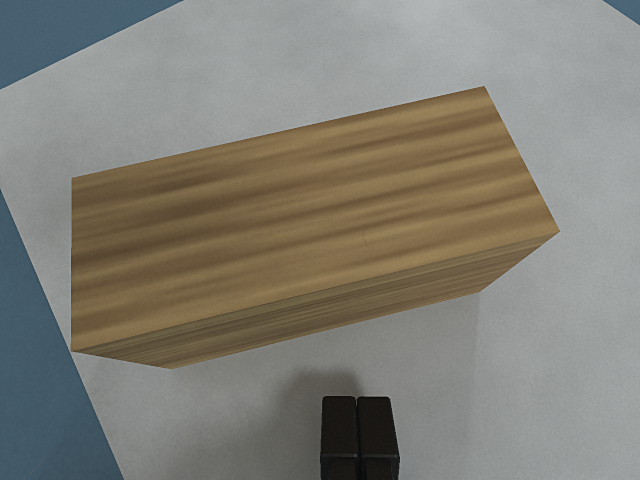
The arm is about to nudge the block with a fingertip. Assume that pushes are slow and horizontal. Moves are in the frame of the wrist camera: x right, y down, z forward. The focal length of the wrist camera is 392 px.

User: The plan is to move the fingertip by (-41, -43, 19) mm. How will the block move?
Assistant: It slides, and turns clockwise by about 30° (seen from above).

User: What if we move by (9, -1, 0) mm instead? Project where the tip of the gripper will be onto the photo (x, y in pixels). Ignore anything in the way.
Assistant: (384, 420)

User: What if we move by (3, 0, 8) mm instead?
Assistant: (361, 411)
